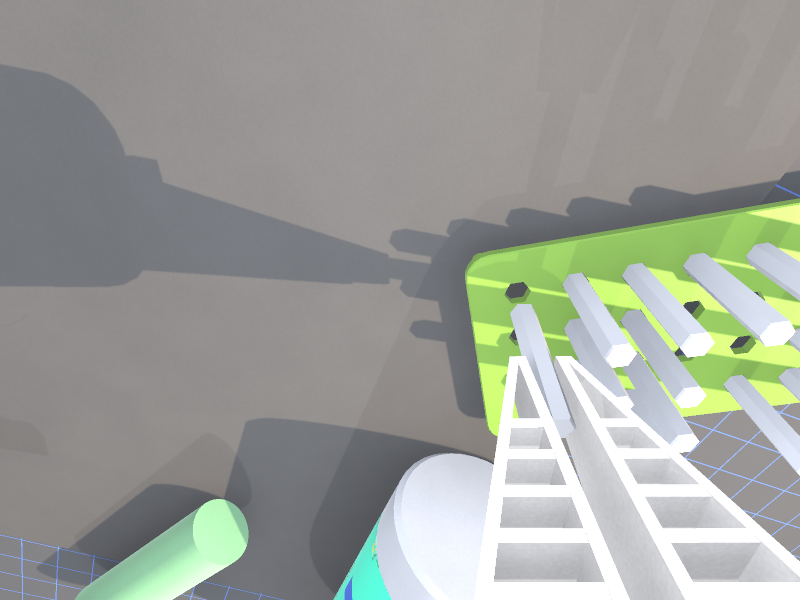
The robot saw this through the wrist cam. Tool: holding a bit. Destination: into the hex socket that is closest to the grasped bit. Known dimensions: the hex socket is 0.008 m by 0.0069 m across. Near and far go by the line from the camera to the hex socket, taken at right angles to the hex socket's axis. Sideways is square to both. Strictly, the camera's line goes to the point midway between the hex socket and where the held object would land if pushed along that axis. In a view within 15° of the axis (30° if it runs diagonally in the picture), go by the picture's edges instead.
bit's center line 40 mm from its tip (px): [553, 411]
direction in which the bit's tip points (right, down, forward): [0.04, -0.53, 0.84]
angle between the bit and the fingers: 2.5 degrees
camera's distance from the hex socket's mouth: 14.9 cm
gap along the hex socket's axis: 6.2 mm
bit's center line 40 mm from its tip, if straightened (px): [558, 407]
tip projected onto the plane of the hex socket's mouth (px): [518, 301]
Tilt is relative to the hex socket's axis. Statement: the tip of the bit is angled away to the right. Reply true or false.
true
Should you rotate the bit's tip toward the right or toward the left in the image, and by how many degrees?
Toward the left, 1.8°
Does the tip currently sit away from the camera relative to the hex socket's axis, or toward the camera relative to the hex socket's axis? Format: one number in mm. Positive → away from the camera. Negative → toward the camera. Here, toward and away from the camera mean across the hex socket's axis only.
3.1
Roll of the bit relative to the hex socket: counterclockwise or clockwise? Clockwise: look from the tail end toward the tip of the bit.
clockwise
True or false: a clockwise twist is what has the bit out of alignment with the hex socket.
True
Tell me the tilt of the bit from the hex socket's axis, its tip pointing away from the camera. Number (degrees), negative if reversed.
-1.4
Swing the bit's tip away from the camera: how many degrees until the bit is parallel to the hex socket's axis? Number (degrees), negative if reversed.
1.4
